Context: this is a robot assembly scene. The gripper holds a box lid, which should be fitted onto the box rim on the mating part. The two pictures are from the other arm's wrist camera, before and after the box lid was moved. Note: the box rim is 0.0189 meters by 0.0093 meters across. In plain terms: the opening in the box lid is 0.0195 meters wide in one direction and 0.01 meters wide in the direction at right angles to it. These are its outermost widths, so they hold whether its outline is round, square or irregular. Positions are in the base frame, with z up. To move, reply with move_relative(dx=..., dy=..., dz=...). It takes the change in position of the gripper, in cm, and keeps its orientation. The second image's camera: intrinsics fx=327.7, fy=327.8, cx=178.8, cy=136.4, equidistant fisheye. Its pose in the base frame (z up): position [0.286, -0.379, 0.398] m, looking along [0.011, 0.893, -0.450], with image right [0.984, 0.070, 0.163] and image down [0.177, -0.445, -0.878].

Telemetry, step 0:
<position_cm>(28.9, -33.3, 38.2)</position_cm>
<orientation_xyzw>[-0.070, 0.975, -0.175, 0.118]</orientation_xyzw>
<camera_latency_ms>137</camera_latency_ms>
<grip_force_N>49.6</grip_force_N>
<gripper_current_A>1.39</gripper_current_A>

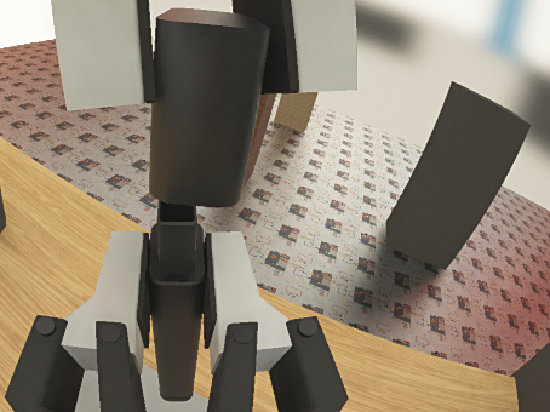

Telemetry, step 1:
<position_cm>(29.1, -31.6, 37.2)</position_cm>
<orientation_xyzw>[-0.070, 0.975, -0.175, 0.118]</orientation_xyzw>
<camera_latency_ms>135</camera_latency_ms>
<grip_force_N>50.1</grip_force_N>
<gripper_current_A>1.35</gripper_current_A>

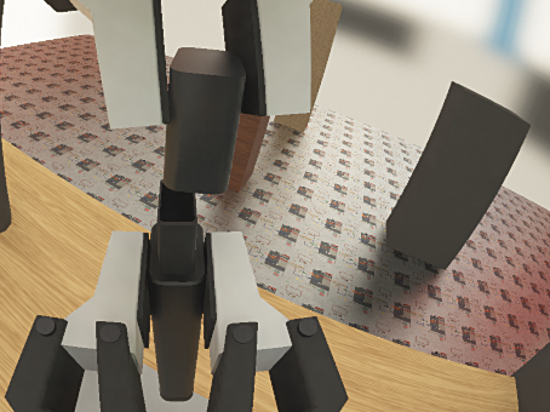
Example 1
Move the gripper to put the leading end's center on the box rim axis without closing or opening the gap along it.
move_relative(dx=-0.4, dy=0.2, dz=-0.1)
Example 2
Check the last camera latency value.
135 ms
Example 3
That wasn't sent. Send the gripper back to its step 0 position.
move_relative(dx=-0.2, dy=-1.7, dz=1.0)
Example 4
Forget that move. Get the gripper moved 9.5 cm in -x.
move_relative(dx=-9.5, dy=0.0, dz=0.0)
